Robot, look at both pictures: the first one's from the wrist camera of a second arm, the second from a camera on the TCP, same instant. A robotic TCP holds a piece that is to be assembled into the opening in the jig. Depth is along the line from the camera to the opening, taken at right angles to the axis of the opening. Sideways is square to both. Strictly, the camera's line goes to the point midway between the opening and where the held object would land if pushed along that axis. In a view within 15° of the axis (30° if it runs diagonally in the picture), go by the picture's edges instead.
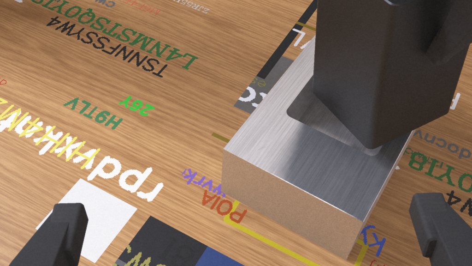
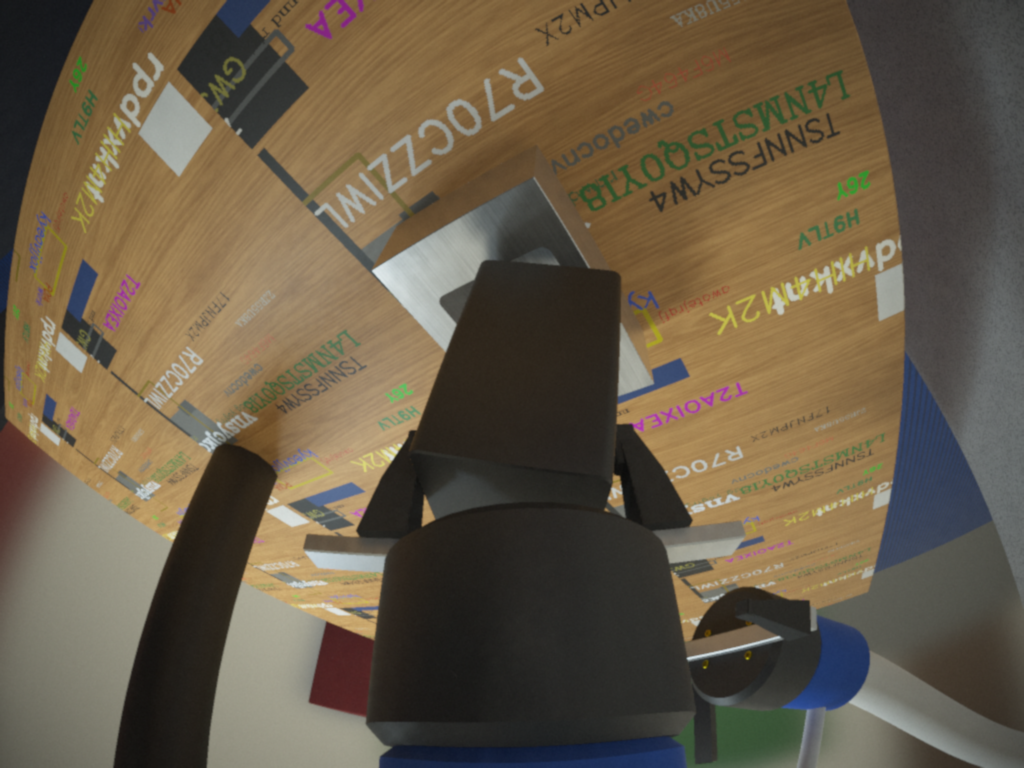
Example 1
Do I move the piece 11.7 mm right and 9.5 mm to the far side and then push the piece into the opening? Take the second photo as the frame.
No. That move goes the wrong way. Tilt the piece's tail end 6° right and 4° to the near side, pivoting on its tip. Twist it 30° counterclockwise, as seen from its tail end. Shift the piece 11.7 mm left and 9.5 mm to the far side. Then guide it straight in.
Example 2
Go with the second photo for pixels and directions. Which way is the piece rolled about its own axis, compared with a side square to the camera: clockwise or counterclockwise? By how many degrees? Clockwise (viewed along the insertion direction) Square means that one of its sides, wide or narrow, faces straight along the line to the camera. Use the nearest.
Counterclockwise, 7°
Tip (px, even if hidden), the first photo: [378, 100]
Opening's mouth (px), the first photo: [349, 103]
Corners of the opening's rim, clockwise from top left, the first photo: [326, 57], [411, 94], [375, 158], [283, 113]
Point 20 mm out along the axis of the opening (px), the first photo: [356, 79]
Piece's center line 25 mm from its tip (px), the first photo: [384, 66]
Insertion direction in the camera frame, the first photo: [-0.05, 0.62, 0.78]
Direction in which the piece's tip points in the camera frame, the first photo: [0.06, 0.67, 0.74]
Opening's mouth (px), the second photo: [522, 318]
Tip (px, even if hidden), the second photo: [548, 317]
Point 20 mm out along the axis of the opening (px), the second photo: [519, 348]
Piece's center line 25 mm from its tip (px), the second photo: [540, 360]
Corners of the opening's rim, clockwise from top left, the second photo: [435, 299], [546, 244], [605, 338], [502, 378]
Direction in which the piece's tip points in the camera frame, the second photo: [0.18, -0.74, 0.64]
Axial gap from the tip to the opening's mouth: 10.3 mm
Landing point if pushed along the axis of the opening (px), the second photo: [549, 303]
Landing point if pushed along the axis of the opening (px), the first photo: [374, 112]
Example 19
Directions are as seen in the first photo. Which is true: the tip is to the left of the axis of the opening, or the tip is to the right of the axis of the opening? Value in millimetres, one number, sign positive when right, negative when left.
15.0
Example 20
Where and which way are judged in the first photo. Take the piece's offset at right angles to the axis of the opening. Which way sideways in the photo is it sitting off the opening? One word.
right
